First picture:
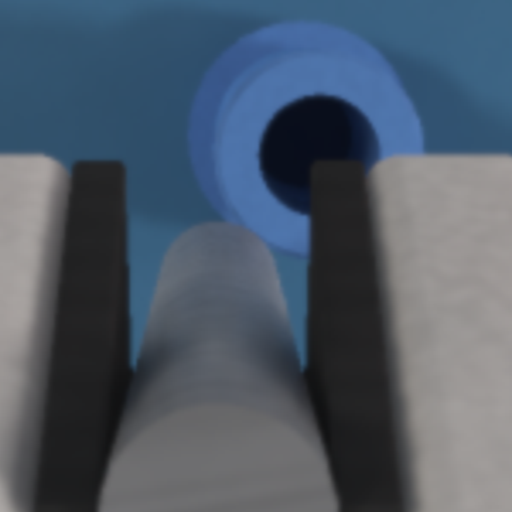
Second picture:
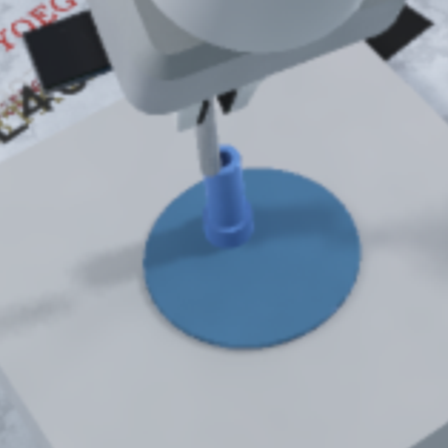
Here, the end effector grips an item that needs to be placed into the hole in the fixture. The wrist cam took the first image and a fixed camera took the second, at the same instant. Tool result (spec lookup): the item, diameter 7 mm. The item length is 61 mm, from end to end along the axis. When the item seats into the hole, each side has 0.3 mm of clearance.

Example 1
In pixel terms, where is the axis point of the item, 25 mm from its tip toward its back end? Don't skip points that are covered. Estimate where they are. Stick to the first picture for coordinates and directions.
(218, 341)
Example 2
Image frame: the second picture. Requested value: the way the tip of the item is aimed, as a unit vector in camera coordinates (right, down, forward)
[0.03, 0.79, 0.62]
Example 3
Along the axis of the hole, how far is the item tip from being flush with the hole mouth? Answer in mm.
6 mm
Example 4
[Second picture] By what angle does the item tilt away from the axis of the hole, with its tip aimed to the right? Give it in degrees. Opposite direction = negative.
0
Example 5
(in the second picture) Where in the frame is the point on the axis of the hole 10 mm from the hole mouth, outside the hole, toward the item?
(219, 138)
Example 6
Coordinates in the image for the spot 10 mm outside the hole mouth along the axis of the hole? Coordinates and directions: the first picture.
(328, 165)
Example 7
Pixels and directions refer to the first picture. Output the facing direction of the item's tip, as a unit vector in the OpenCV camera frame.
[0.00, -0.18, 0.98]
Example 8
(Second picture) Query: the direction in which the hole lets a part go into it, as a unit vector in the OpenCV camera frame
[0.03, 0.79, 0.62]
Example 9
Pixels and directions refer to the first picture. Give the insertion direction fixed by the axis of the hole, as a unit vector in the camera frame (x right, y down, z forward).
[0.00, -0.18, 0.98]
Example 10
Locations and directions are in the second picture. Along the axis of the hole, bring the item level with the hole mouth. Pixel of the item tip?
(212, 180)
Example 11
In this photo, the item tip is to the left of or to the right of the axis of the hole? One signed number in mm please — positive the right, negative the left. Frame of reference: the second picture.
-4
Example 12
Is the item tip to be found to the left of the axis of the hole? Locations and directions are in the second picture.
yes
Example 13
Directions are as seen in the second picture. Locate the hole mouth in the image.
(221, 158)
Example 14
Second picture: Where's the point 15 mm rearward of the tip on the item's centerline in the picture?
(207, 137)
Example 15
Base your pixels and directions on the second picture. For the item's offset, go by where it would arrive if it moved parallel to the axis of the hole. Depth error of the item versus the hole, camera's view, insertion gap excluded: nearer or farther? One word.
nearer
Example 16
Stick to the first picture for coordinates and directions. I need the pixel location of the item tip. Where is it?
(218, 280)
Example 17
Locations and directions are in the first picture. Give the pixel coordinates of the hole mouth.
(319, 156)
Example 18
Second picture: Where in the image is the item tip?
(210, 168)
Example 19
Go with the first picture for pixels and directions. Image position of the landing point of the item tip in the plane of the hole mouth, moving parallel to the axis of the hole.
(218, 268)
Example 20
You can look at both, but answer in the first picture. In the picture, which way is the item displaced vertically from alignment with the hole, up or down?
Down
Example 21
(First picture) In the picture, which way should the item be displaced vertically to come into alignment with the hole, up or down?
Up
